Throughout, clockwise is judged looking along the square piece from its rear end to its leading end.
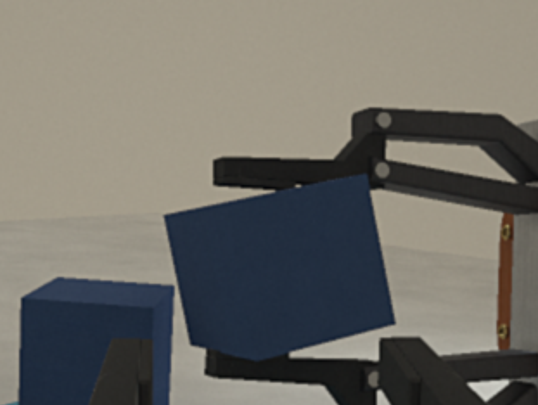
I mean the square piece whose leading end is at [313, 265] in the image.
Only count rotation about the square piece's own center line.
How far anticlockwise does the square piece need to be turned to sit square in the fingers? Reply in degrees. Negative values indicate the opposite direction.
15
